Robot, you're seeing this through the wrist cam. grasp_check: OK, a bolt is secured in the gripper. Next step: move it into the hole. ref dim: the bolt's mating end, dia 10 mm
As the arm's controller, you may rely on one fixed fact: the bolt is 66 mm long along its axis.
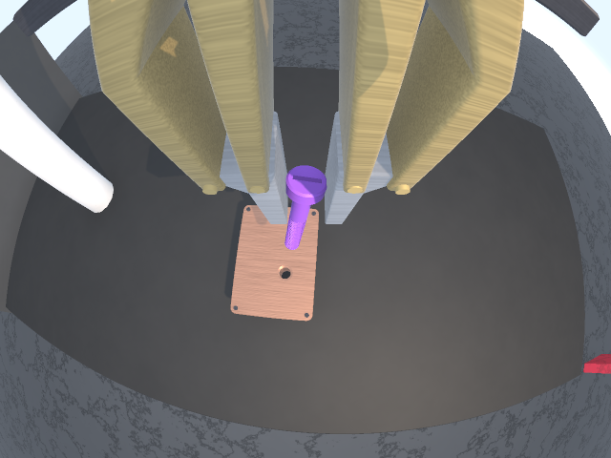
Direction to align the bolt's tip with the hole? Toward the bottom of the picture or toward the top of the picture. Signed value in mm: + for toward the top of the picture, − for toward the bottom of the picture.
-8.5
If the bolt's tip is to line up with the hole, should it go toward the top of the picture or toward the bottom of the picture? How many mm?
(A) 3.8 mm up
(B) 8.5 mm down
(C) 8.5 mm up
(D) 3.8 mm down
B
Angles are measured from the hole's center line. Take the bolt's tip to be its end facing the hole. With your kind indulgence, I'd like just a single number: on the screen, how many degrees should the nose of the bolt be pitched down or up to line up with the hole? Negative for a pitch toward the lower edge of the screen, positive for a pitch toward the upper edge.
+11°
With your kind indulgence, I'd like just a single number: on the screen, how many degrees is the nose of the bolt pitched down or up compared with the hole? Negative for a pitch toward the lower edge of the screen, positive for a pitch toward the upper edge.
-11°
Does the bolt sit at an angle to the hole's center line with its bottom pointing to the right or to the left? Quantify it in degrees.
9° left
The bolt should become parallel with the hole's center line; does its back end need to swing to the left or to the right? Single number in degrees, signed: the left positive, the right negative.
+9
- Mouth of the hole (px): (285, 272)
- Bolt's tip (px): (291, 243)
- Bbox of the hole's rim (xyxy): [279, 267, 290, 278]
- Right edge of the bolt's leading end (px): (299, 244)
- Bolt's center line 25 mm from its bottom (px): (296, 224)
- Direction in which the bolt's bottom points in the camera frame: [-0.15, 0.49, 0.86]
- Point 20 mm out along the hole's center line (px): (283, 269)
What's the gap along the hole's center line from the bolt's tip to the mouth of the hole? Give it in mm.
Hard to tell from nearly end-on: about 65 to 91 mm. A look from the side would help.
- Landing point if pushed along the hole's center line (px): (296, 264)
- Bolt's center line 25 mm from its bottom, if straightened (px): (289, 232)
